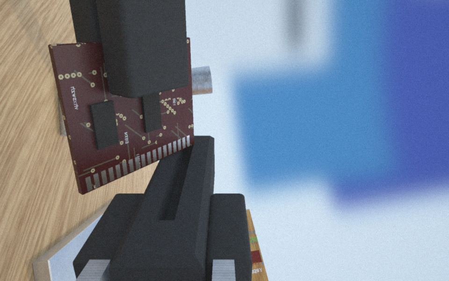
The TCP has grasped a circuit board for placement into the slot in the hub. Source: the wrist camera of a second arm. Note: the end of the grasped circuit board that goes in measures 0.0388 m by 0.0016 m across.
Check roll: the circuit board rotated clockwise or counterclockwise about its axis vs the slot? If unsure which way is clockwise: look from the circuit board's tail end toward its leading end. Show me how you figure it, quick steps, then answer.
Across its leading end, its midline runs from [80, 194] to [192, 144]
Matched to the slot, that would run from [125, 203] to [160, 139]
So it's rolled about 37° clockwise
Final answer: clockwise

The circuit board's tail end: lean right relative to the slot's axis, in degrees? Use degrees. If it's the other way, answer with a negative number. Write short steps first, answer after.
Leading end at [146, 164]
10 mm back along its center line: [142, 131]
If it were straight, that would be at [142, 131]
The difference has a component of 0.0 px right
At about 3.82 px/mm, that's 0.0 / 3.82 = 0.0 mm
Its tail end leans asin(0.0 / 10) = 0° that way
Final answer: 0

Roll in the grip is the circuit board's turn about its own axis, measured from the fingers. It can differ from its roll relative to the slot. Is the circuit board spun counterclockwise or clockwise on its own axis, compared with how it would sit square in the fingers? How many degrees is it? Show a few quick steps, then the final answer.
Across its leading end, its midline runs from [80, 194] to [192, 144]
Square in the fingers, that would run from [80, 194] to [192, 144]
So it's rolled about 0°
Final answer: 0°

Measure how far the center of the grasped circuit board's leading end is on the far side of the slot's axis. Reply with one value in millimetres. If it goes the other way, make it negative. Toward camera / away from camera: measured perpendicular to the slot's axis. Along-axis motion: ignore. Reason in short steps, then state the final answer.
Leading end at [146, 164], slot at [179, 173]
Gap along the axis ≈ 0.2 mm
Pushed straight in, it lands at [146, 165]
Its miss has a component of 11.0 px farther from the camera
Scale that way ≈ 1.62 px/mm
Offset = 11.0 / 1.62 = 6.8 mm
Final answer: 6.8

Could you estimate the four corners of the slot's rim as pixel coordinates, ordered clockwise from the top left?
[182, 144], [193, 144], [174, 220], [155, 220]

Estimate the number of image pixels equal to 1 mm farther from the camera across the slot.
1.7

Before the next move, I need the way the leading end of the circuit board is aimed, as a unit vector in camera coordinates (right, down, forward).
[0.00, 0.93, 0.37]
